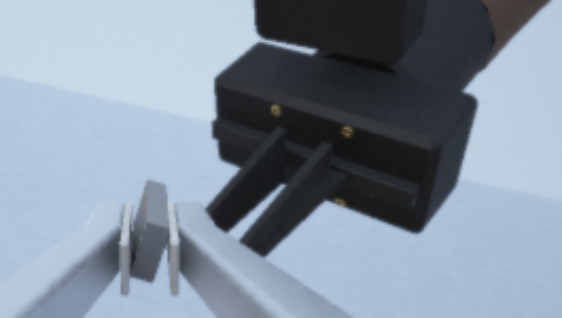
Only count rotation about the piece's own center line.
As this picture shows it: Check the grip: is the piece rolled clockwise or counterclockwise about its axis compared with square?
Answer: clockwise

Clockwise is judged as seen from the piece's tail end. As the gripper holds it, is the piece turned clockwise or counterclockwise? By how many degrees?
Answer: clockwise, 17°
